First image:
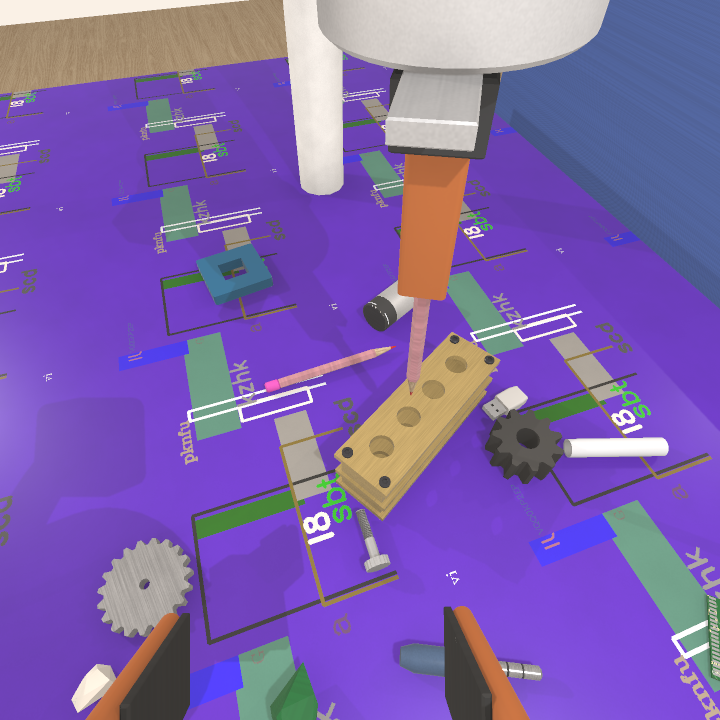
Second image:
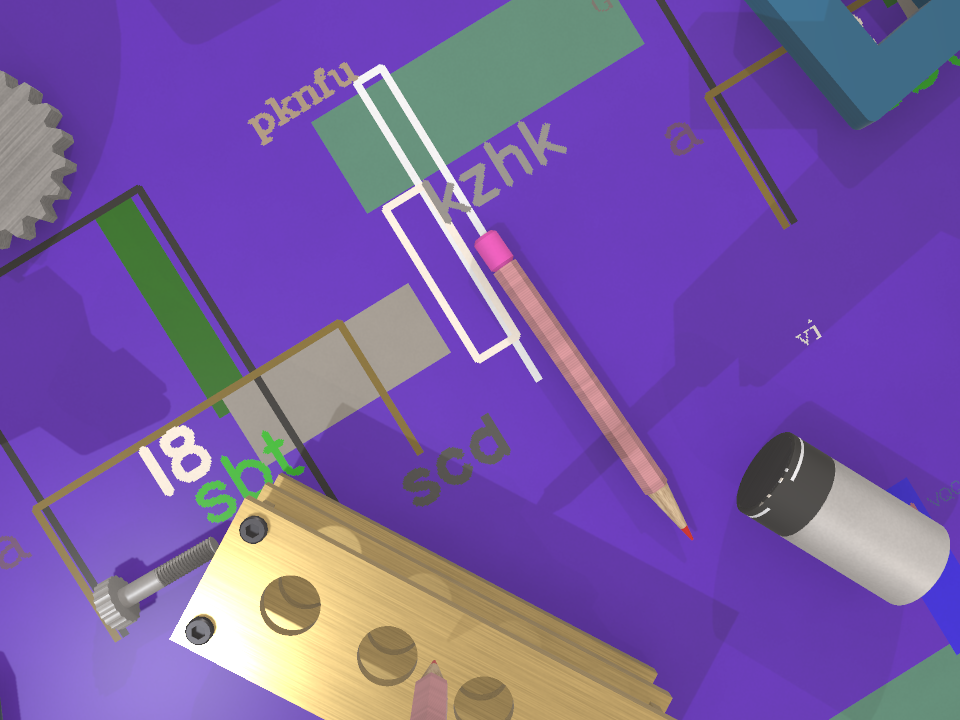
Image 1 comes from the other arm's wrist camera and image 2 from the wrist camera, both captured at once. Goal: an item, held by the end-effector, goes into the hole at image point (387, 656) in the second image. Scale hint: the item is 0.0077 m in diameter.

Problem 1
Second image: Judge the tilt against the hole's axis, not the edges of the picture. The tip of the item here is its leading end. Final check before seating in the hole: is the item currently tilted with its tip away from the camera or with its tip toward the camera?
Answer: It is tilted with its tip 2.0° away from the camera.
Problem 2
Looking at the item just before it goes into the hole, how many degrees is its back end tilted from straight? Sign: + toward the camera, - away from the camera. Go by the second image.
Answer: +2.0°
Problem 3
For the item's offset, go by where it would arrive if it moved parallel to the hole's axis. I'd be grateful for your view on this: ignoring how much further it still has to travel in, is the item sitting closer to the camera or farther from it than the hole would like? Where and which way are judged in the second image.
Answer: closer
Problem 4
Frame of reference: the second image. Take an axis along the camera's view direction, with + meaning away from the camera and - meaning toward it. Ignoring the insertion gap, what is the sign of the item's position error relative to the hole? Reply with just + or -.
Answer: -
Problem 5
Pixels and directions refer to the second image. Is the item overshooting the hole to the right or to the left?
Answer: right
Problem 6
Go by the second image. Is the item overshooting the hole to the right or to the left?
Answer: right
